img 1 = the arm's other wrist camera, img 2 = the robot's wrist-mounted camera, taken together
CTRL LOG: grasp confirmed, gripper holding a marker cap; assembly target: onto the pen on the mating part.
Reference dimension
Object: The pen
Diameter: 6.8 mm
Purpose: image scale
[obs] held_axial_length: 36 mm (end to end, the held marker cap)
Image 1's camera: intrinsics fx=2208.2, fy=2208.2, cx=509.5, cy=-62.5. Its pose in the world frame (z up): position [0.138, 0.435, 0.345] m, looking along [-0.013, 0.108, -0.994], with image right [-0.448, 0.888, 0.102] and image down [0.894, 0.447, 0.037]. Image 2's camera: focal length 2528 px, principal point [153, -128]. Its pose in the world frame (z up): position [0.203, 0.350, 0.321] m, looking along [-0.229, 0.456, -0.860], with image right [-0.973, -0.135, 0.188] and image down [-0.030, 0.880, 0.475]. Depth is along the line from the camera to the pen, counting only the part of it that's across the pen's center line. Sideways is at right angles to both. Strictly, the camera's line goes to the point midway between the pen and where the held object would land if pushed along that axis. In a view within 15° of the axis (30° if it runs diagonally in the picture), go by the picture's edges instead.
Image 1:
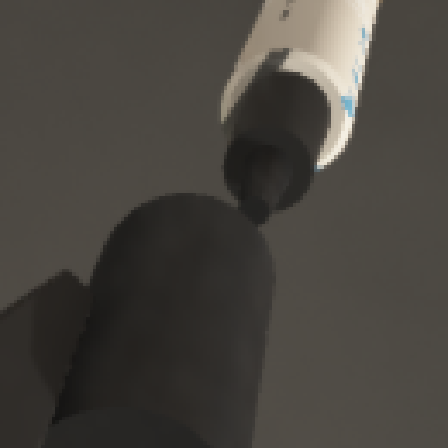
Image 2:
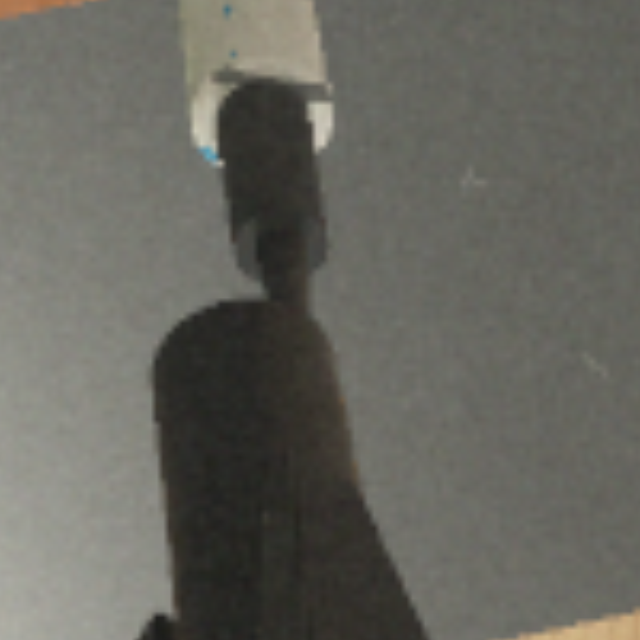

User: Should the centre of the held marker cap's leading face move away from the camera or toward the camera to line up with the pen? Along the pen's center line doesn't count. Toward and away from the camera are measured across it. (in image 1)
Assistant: Toward
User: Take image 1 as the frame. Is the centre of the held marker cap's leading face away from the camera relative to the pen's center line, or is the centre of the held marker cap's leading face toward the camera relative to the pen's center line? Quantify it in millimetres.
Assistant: Away, 3.6 mm
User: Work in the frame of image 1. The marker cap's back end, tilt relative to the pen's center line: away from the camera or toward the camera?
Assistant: Toward
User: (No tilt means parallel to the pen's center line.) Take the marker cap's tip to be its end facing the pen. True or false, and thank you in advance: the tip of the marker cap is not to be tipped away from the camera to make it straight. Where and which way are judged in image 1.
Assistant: True
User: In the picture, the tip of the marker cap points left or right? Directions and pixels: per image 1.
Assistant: left
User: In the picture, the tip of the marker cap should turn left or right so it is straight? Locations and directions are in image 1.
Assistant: right
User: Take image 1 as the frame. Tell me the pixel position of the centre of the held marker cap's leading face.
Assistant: [186, 277]
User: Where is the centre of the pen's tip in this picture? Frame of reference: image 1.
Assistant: [253, 211]
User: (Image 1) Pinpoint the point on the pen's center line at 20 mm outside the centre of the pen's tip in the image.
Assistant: [218, 317]
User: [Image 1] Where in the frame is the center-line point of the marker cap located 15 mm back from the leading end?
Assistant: [163, 360]
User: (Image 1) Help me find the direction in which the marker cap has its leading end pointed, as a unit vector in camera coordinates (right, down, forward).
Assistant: [-0.06, -0.15, 0.99]
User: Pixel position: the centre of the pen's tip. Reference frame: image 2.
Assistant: [294, 344]
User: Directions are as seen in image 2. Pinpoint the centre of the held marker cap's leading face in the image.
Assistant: [243, 368]
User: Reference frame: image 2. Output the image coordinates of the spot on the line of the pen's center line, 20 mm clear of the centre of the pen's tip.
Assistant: [328, 575]
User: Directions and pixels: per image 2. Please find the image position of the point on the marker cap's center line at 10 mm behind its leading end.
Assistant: [261, 488]
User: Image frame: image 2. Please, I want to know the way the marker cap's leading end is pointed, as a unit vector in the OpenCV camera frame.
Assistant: [-0.07, -0.48, 0.87]
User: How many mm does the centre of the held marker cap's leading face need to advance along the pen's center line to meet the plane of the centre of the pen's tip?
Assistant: 5.5 mm
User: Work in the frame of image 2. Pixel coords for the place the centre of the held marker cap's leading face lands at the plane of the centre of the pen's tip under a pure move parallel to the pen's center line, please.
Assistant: [236, 311]
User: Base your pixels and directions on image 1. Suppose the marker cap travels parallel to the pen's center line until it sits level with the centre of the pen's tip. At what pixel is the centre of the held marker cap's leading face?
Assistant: [197, 249]
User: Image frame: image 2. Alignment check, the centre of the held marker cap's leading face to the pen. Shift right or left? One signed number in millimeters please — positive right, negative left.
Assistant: 3.2
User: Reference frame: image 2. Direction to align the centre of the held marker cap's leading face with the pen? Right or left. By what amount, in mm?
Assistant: Right, 3.2 mm
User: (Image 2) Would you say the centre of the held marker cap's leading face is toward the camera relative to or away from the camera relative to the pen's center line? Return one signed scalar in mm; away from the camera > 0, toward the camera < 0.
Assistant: -3.0
